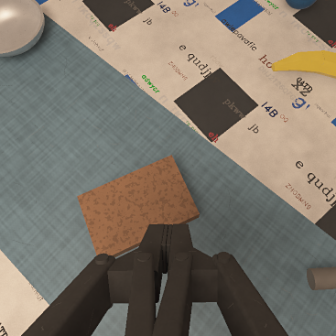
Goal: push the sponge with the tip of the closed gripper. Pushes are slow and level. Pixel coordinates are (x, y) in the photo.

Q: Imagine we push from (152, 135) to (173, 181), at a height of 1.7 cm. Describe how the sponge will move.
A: It slides, and turns clockwise by about 30° (seen from above).
